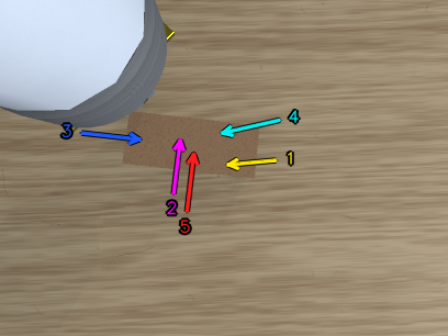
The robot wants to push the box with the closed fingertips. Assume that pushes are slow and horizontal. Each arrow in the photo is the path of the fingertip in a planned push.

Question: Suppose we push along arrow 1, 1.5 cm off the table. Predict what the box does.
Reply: It slides, and turns clockwise by about 20° (seen from above).

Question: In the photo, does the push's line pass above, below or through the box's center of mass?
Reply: Below it

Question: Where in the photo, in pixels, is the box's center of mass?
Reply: [193, 146]

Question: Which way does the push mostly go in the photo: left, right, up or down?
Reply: left

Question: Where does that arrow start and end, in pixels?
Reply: From [275, 160] to [228, 164]
